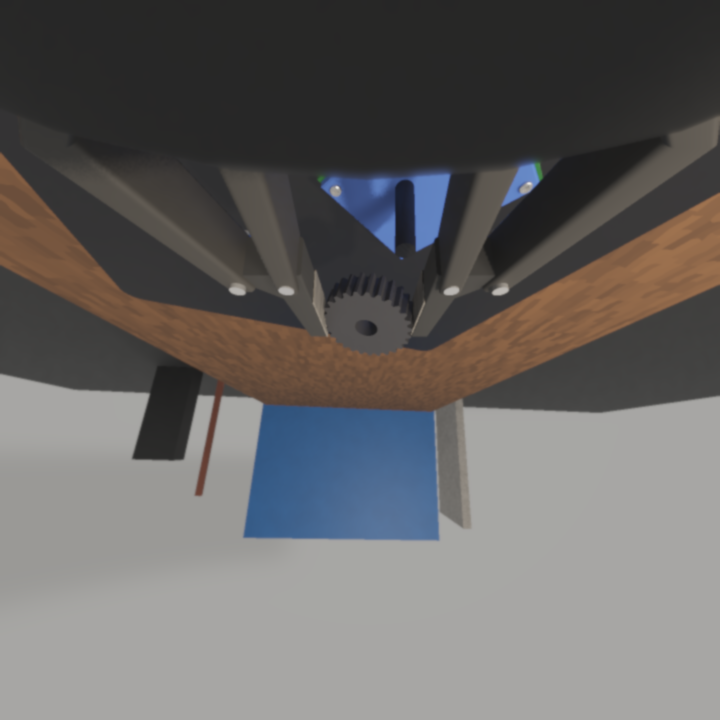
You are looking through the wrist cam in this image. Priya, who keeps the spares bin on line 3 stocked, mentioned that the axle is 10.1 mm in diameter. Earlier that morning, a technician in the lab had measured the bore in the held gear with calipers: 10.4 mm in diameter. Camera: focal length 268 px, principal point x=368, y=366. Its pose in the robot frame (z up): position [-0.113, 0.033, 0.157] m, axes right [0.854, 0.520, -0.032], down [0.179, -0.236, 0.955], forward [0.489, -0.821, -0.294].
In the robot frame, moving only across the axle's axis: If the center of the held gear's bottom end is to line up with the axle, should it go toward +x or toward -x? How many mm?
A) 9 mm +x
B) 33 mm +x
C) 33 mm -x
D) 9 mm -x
A
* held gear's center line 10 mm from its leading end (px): x=367, y=324
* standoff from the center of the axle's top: 28 mm
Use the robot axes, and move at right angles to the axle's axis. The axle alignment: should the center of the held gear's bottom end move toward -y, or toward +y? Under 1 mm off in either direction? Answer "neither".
+y
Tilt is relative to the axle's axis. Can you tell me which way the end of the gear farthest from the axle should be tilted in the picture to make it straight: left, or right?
Right
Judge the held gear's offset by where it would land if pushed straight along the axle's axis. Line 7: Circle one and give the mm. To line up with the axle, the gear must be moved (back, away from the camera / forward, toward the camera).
Forward, toward the camera, 6 mm
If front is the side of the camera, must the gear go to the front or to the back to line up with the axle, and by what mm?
To the front, 6 mm.
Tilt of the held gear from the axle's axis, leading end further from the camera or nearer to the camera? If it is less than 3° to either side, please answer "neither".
further
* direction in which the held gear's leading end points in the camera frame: [0.19, -0.82, 0.55]
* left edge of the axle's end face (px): x=394, y=251
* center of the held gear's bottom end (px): x=371, y=309
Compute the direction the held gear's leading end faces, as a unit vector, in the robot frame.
[0.28, -0.16, -0.95]
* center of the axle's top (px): x=405, y=251
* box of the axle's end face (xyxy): [394, 243, 416, 258]
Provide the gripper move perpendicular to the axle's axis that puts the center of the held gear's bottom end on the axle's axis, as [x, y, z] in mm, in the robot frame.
[9.4, 14.0, 0.0]
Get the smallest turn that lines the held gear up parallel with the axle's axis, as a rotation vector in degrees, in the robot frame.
[9, 16, 0]
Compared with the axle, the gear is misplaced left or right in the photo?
Left
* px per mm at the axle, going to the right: 2.1
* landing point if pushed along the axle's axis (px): x=372, y=260
